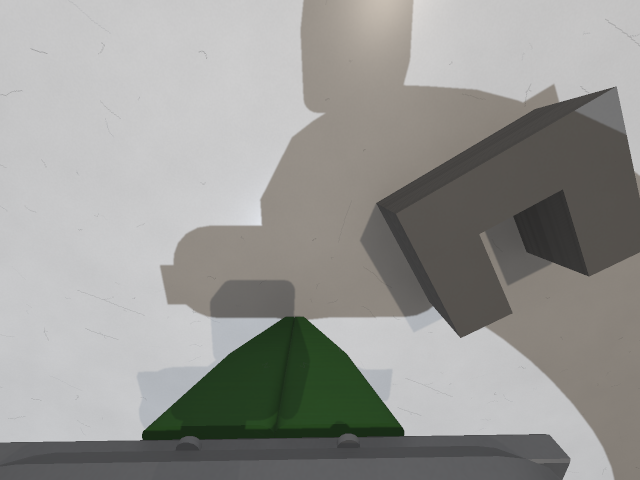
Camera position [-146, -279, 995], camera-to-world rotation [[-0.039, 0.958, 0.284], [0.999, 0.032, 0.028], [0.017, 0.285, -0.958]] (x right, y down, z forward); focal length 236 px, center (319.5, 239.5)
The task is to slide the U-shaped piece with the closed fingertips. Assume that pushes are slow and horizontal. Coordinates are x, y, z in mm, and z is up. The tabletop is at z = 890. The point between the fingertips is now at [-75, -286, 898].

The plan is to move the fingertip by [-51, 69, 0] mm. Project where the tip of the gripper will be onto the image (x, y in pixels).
[458, 226]

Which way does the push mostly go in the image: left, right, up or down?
right

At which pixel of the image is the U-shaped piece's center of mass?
[494, 215]

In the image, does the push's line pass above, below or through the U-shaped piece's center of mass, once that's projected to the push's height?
Through it

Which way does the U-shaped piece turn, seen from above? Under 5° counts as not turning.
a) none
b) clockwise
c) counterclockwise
a
